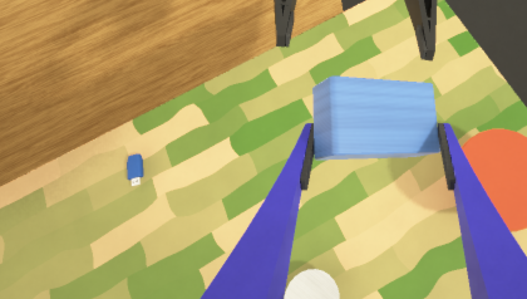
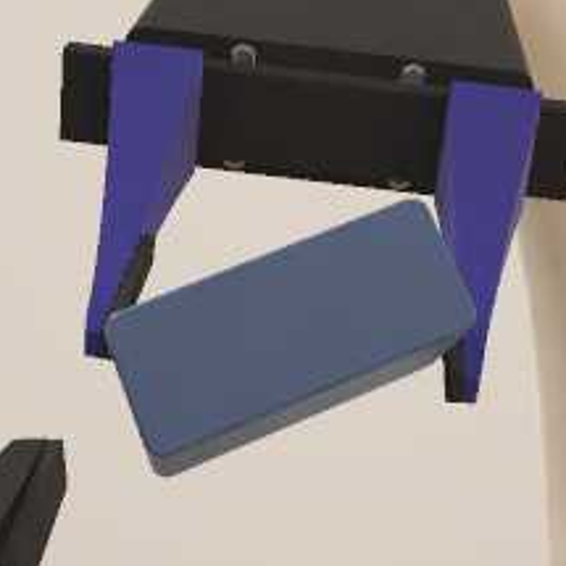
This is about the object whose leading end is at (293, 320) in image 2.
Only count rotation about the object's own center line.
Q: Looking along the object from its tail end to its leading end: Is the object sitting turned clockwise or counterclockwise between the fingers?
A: Clockwise
